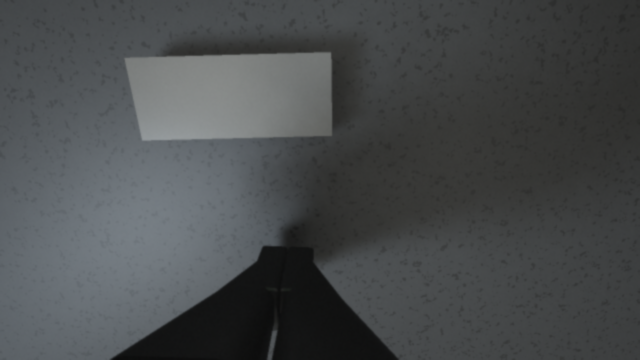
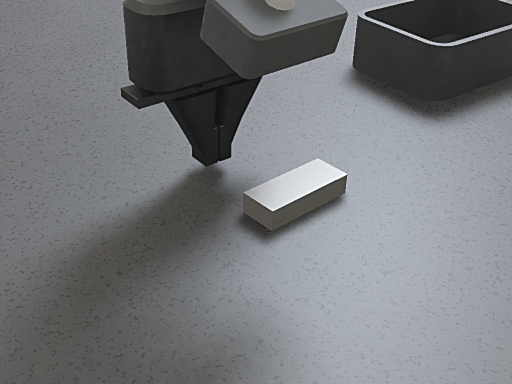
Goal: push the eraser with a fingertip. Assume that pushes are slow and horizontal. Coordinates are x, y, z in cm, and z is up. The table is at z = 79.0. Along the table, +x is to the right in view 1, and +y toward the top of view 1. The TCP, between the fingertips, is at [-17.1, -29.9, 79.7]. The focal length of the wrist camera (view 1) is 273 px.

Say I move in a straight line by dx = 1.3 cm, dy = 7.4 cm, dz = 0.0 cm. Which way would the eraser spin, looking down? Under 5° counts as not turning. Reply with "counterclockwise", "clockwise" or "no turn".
counterclockwise

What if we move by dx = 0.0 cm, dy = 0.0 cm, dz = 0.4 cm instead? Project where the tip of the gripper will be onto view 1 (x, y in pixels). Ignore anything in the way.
[286, 270]
